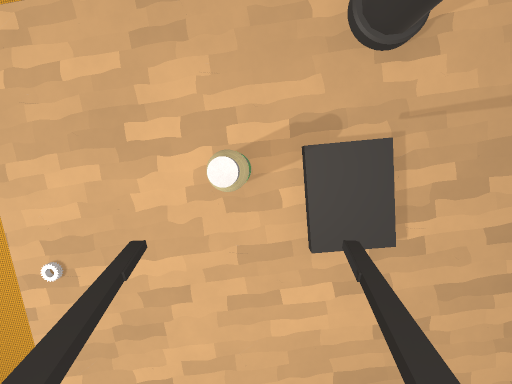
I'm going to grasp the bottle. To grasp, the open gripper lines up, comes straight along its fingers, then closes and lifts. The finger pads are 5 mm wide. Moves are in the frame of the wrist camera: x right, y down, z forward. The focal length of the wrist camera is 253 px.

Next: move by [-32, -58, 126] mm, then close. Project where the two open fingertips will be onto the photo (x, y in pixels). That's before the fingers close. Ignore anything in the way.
[168, 164] and [270, 163]

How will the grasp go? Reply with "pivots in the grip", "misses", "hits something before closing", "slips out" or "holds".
holds

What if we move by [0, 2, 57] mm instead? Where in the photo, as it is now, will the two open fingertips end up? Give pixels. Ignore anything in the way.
[178, 231] and [317, 231]

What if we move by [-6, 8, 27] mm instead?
[154, 247] and [318, 247]

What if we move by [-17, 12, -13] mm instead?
[101, 272] and [316, 272]

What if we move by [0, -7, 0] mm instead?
[146, 231] and [342, 231]

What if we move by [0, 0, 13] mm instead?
[155, 239] and [335, 239]

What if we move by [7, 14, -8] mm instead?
[153, 273] and [360, 274]

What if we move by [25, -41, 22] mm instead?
[200, 172] and [369, 171]

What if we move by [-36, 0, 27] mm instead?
[110, 235] and [273, 235]
